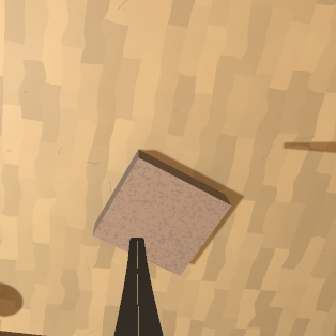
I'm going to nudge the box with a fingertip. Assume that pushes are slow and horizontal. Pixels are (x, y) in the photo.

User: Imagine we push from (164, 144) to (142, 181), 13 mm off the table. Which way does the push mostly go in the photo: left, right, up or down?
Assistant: down

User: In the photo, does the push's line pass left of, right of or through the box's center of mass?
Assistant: Left of it

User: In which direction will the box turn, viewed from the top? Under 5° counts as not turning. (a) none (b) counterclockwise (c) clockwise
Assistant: b
